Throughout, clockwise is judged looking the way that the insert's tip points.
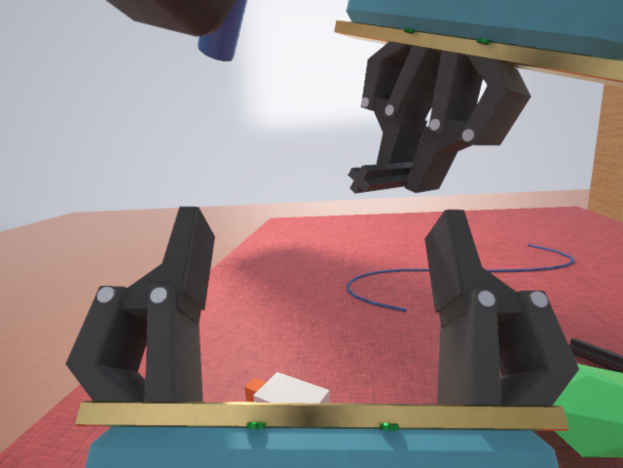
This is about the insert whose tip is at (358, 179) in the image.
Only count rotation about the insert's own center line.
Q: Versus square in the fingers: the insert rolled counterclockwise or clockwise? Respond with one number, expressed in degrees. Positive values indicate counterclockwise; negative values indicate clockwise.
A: 15
